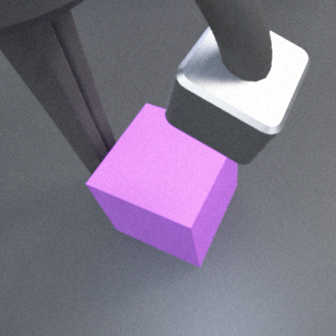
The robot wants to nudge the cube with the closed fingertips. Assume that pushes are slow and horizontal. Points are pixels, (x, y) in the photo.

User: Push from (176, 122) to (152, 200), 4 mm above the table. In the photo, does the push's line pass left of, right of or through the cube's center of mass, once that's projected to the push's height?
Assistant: Left of it

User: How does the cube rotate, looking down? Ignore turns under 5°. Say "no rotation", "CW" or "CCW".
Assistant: CCW
